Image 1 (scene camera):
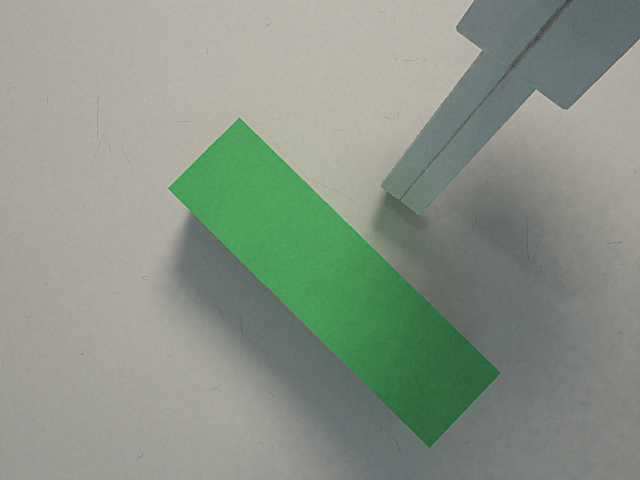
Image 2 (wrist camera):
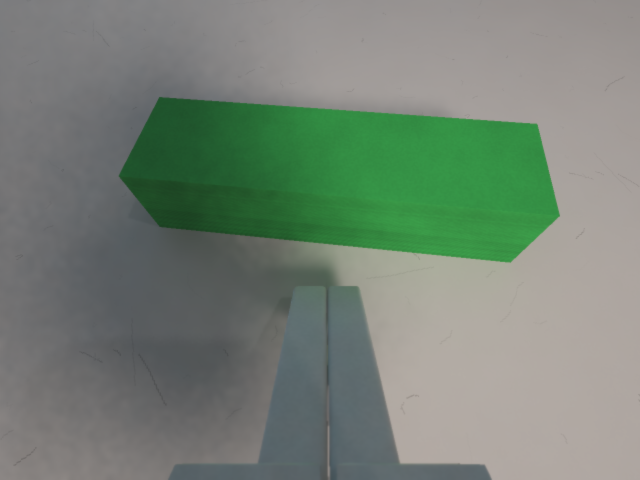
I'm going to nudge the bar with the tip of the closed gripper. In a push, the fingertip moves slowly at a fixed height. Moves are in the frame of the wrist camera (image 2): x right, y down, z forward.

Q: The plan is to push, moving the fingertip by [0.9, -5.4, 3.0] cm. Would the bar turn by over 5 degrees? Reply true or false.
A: true
